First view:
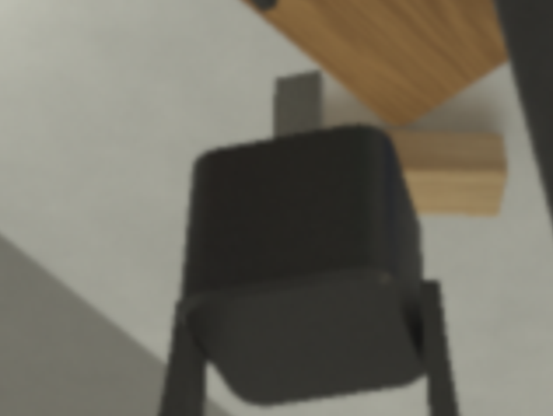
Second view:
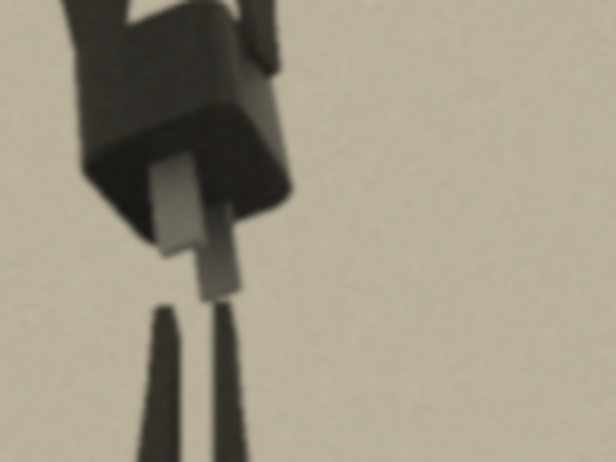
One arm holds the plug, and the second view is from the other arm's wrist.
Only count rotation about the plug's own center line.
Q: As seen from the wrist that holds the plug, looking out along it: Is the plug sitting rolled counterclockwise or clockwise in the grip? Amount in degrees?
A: Counterclockwise, 8 degrees
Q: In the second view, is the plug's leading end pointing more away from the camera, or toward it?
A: Toward
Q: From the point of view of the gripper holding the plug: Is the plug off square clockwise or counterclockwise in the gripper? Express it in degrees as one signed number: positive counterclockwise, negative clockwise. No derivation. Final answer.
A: 8
